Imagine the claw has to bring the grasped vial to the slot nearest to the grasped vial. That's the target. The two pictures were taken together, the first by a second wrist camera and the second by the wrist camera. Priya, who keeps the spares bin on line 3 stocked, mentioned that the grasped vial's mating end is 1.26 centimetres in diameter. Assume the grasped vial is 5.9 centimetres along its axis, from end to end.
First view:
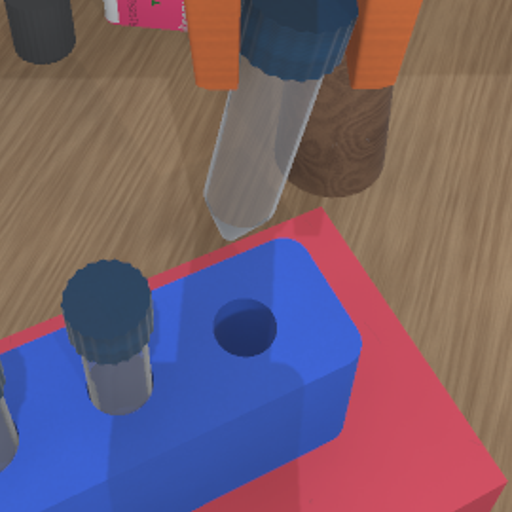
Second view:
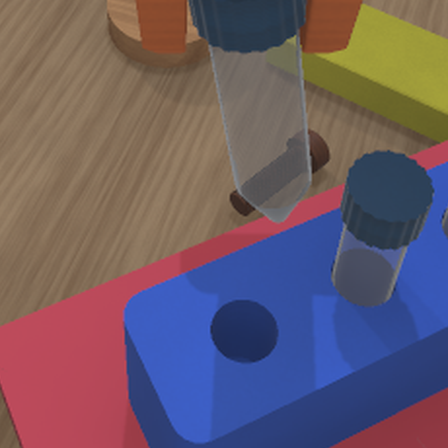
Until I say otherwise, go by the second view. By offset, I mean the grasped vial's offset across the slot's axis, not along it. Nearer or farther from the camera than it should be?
farther

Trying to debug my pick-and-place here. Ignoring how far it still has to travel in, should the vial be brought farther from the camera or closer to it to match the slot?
Closer

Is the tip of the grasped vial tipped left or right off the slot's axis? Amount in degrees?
Right, 9°

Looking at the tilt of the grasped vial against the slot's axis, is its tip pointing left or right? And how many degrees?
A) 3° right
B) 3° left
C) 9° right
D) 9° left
C

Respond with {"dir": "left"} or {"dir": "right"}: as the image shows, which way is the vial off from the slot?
{"dir": "right"}

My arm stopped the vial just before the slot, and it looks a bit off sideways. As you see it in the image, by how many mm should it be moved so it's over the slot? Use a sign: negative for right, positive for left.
+3.2 mm
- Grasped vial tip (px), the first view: (229, 232)
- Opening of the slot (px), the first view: (245, 326)
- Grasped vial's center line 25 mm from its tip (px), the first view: (255, 146)
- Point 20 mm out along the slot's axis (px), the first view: (247, 275)
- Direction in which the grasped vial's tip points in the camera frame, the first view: [-0.16, 0.68, 0.72]
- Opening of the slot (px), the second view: (244, 330)
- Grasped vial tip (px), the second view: (278, 214)
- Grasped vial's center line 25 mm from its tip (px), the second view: (265, 123)
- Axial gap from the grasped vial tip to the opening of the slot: 38.0 mm
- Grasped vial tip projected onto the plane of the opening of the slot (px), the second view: (262, 320)
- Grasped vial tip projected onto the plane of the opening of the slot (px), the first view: (227, 336)

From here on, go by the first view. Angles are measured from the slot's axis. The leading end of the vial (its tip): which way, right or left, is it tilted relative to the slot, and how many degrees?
Left, 9°

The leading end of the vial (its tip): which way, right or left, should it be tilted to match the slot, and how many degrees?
Right, 9°
